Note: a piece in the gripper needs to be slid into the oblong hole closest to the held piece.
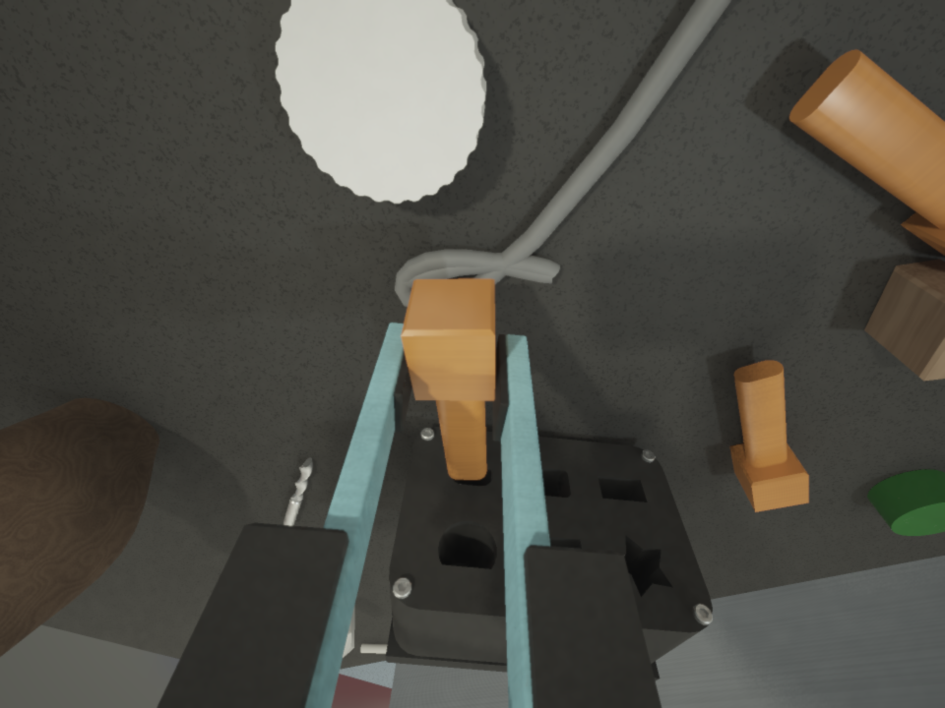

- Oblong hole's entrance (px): (471, 474)
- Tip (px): (467, 470)
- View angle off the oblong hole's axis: 33°
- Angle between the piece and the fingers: 84°
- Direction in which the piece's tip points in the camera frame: [0.04, 0.69, 0.72]
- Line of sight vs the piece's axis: 28°
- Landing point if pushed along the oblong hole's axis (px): (465, 482)
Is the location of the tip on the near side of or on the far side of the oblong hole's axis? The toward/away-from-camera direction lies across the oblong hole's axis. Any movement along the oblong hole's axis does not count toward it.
Near side
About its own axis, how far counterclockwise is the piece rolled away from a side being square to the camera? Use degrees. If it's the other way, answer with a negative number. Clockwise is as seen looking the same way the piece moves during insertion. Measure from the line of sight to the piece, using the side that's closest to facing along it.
-8
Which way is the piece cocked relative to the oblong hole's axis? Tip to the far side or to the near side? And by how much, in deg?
7° to the far side
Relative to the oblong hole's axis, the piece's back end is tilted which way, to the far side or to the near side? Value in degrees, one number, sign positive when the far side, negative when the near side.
-7
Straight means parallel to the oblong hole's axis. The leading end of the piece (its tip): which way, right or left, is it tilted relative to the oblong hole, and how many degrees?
Right, 7°
